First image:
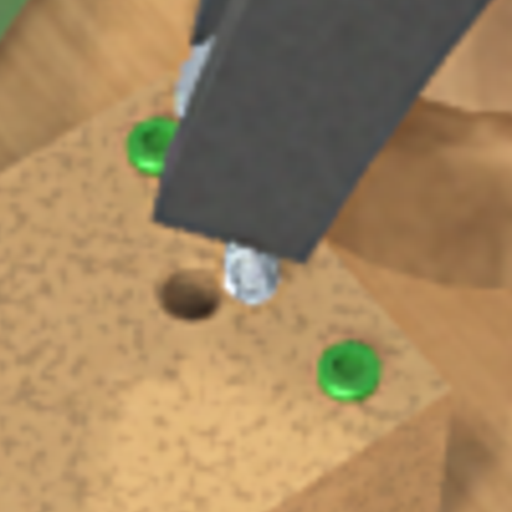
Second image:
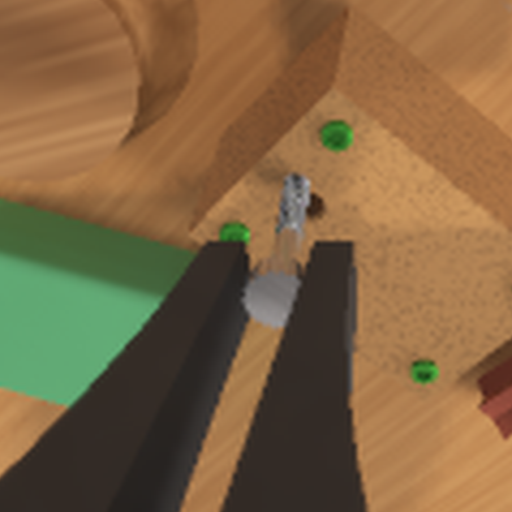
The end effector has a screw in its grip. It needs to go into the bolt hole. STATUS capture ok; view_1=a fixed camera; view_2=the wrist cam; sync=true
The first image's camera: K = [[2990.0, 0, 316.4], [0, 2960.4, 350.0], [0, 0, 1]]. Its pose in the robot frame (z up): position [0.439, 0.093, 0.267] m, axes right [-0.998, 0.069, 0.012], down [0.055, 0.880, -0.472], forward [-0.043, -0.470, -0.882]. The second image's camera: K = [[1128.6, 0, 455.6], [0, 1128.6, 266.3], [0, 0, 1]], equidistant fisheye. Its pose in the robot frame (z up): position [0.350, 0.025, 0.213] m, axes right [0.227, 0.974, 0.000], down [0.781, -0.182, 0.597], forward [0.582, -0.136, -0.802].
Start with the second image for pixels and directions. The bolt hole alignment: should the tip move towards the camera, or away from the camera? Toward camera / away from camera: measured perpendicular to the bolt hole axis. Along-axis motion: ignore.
Away
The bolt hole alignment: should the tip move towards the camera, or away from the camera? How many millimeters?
Away, 4 mm
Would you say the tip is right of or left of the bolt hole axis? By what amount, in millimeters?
Left, 2 mm
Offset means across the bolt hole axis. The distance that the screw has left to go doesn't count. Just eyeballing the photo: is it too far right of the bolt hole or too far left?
It's too far left.
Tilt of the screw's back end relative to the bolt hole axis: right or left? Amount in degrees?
Right, 2°
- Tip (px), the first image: x=252, y=282
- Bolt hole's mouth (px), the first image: x=192, y=289
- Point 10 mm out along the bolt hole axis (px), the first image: x=188, y=223
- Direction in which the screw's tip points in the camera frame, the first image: [-0.01, 0.44, 0.90]
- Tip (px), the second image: x=296, y=183
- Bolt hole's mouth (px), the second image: x=307, y=207
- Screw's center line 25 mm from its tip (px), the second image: x=281, y=284
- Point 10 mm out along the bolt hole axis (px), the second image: x=300, y=244
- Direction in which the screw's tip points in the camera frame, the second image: [-0.03, -0.60, 0.80]
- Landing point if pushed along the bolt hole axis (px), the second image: x=297, y=182
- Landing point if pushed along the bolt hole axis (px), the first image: x=252, y=283
